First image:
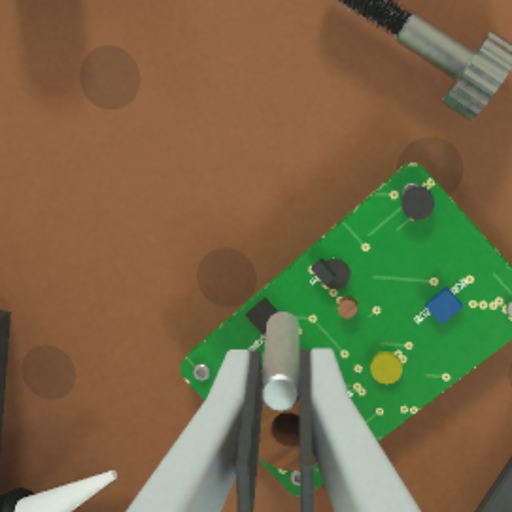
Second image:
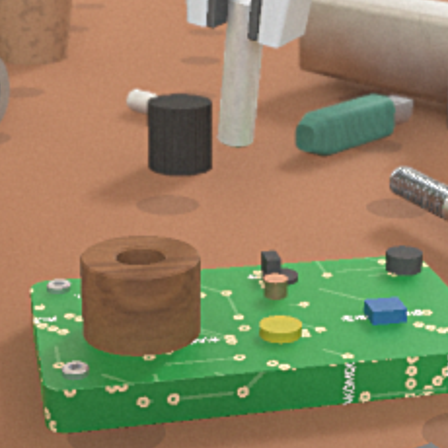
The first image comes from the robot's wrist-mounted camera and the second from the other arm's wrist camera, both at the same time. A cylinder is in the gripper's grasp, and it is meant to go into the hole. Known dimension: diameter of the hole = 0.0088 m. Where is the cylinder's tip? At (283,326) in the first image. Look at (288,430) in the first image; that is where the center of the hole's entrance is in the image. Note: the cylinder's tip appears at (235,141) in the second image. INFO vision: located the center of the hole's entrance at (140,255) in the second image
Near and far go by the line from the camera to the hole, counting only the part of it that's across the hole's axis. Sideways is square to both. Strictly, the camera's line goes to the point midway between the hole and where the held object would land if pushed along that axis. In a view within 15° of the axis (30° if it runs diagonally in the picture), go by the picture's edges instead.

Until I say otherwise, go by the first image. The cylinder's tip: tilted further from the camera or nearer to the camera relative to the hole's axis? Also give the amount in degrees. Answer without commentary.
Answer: 2° nearer
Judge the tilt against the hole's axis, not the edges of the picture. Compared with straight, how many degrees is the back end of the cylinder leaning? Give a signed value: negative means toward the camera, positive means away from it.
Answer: +2°
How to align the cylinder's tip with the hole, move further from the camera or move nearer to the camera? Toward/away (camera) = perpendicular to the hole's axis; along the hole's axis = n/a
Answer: Further
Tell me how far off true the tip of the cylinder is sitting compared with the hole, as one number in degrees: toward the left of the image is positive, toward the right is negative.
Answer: 9°
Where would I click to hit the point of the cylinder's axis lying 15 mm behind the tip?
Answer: (281,357)
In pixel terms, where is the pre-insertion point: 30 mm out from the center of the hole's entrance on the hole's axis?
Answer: (265,499)
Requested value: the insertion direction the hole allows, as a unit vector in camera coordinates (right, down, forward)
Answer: [0.15, -0.19, 0.97]
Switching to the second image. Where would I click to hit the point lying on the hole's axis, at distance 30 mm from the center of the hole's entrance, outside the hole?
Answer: (135,90)
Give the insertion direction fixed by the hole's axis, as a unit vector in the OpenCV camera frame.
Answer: [-0.04, 0.93, 0.37]
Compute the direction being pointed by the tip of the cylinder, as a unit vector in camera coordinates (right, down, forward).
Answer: [-0.12, 0.86, 0.49]
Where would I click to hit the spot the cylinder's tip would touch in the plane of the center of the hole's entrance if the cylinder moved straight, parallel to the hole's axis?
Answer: (234,208)
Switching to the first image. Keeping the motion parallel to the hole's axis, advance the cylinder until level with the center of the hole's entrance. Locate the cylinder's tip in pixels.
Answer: (292,306)
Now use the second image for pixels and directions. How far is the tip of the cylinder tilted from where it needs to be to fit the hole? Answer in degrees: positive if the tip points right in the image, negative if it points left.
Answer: -4°
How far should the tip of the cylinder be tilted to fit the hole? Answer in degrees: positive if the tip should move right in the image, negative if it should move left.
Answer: +4°
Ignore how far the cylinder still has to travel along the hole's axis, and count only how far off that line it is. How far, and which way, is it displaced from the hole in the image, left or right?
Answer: 17.9 mm right
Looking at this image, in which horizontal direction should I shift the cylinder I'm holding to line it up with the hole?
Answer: To the left.
